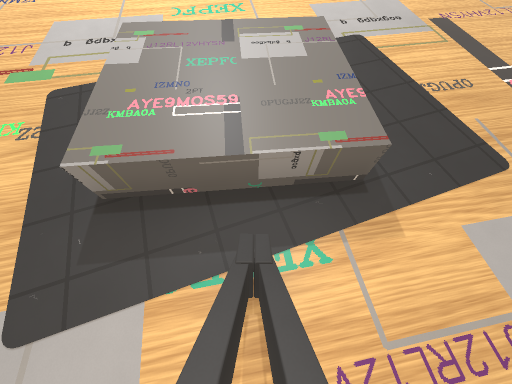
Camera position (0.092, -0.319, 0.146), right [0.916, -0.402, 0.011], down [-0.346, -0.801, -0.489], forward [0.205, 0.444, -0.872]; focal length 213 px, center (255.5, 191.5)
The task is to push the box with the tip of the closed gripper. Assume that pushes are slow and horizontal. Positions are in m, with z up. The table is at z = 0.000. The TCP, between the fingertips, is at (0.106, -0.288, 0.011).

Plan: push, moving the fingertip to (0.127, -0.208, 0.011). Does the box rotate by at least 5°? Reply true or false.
false

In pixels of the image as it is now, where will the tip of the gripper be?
(238, 149)

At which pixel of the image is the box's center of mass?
(230, 93)
